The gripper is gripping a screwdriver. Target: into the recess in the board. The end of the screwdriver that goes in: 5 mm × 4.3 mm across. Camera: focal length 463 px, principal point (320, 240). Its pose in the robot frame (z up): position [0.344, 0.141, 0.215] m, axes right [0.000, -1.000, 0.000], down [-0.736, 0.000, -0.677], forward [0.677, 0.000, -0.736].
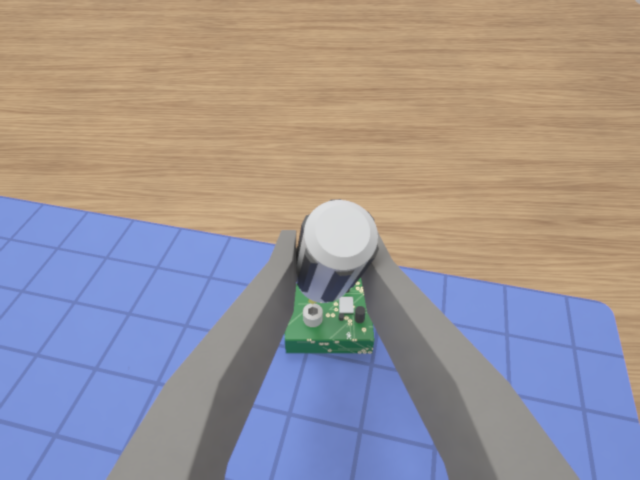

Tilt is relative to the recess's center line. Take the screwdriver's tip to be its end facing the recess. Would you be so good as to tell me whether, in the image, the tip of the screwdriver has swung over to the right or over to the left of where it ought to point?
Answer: It has swung 5° over to the left.
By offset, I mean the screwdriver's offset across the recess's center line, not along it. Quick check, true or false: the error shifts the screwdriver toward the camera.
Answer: False
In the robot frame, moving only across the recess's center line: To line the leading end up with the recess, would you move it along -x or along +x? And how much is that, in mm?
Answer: -x, 2 mm
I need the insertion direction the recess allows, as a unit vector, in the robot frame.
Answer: [0.00, 0.00, -1.00]
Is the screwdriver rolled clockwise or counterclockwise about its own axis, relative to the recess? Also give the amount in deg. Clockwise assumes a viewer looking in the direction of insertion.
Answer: Hard to tell from this view: somewhere between 8° clockwise and 20° counterclockwise. I'd look again from closer, or from another side.
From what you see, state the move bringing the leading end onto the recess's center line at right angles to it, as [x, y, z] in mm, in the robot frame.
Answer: [-2.3, 0.0, 0.0]
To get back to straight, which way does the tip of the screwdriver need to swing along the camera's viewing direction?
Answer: Toward the camera
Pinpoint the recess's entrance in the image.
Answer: (312, 311)
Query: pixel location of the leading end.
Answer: (312, 299)
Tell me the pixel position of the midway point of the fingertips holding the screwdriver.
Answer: (329, 254)
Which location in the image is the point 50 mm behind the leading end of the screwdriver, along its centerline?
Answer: (324, 272)
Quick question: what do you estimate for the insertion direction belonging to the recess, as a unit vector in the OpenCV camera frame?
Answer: [0.00, 0.68, 0.74]
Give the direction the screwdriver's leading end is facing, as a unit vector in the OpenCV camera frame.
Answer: [-0.11, 0.33, 0.94]
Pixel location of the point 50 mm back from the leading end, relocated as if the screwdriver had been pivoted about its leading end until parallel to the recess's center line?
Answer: (311, 229)
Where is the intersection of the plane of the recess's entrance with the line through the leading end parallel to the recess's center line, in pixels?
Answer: (312, 307)
